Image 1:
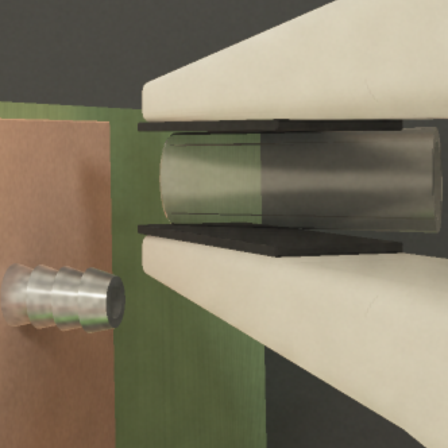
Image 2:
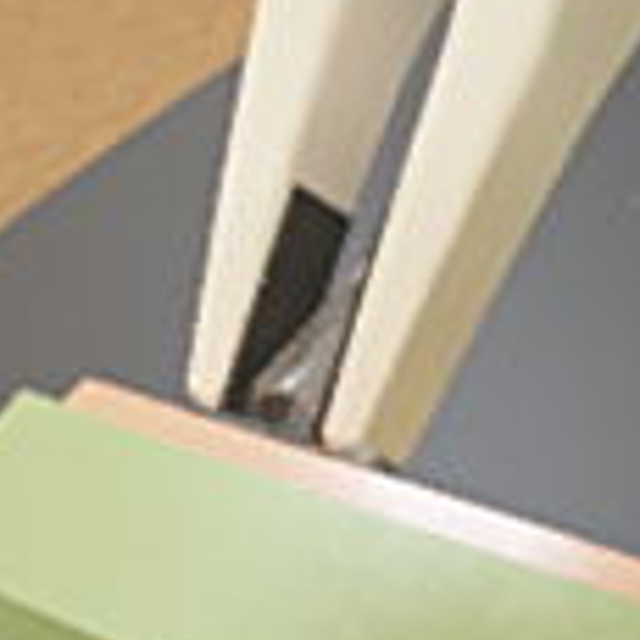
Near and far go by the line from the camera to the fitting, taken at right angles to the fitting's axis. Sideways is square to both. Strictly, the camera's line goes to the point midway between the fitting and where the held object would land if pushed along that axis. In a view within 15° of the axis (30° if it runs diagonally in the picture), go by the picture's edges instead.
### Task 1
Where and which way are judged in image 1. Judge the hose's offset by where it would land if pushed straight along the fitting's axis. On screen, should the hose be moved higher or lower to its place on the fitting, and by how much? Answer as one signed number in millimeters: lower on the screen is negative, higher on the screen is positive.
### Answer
-14.2 mm
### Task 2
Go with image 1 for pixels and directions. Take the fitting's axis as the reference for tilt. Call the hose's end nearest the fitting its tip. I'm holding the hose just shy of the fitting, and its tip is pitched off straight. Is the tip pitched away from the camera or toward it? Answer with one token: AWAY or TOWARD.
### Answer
TOWARD
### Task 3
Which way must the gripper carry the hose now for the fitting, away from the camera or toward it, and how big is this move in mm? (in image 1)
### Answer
Toward the camera, 3.1 mm.
